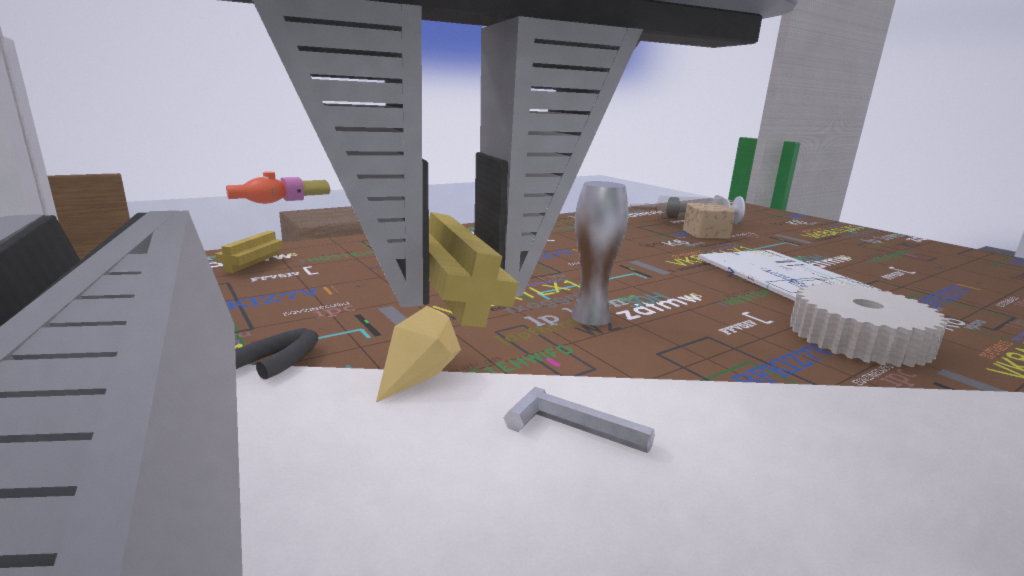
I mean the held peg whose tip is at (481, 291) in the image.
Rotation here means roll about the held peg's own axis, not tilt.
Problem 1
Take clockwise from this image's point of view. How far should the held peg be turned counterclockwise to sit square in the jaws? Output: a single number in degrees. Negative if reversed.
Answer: 12
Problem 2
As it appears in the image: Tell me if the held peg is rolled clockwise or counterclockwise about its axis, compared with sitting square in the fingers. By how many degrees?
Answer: Clockwise, 12°
